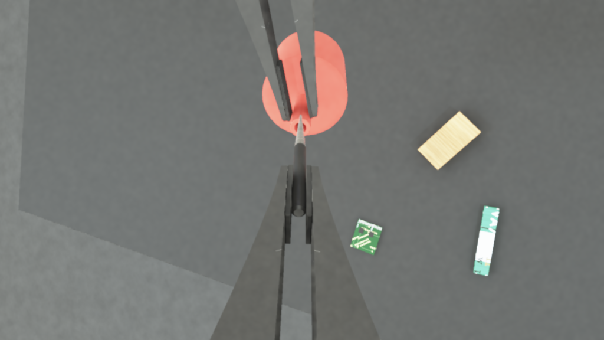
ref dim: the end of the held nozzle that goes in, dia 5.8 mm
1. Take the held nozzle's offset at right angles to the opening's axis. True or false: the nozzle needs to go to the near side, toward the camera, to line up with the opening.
False
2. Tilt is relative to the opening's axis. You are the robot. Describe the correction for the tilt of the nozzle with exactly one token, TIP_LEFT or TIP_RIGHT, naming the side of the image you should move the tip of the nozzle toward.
TIP_RIGHT
